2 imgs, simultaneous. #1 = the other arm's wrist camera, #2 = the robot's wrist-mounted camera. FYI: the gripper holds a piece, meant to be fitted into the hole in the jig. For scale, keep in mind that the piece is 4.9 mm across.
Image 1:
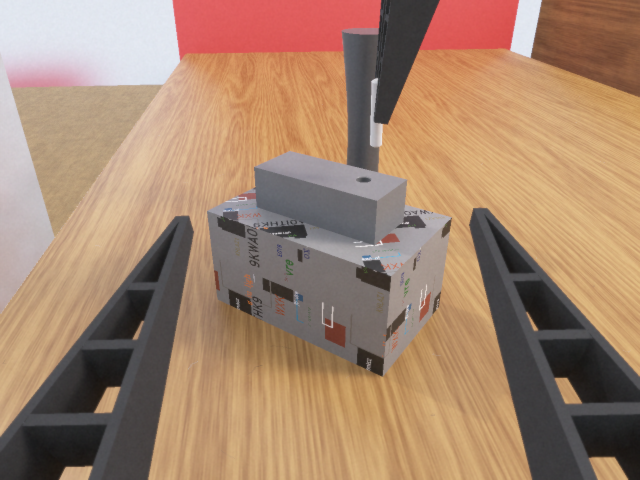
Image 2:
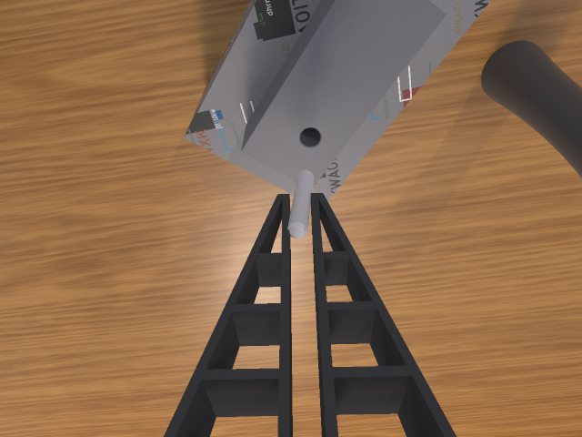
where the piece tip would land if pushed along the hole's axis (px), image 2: x=304, y=150
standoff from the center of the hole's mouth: 15.9 mm
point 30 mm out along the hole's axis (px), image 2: x=314, y=189
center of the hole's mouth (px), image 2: x=310, y=137
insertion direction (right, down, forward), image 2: [0.00, -0.59, 0.80]
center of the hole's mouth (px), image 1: x=363, y=179
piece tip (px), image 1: x=375, y=145
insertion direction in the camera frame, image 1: [0.00, 0.87, 0.49]
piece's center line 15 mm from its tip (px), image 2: x=301, y=204

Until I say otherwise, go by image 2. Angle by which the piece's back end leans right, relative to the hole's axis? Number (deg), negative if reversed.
-5.8

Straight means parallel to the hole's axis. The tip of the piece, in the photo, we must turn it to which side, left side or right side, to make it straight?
left

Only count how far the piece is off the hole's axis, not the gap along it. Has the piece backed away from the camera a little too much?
Yes

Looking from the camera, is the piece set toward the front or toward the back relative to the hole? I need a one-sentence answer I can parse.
It is set toward the back.
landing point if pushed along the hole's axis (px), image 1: x=373, y=181
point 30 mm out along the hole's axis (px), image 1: x=366, y=110
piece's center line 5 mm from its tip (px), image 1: x=376, y=134

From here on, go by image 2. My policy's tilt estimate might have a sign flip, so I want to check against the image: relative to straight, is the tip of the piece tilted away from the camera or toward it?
The tip is tilted away from the camera.

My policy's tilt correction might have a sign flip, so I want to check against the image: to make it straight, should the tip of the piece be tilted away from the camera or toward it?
The tip should be tilted toward the camera.
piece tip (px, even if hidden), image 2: x=305, y=176
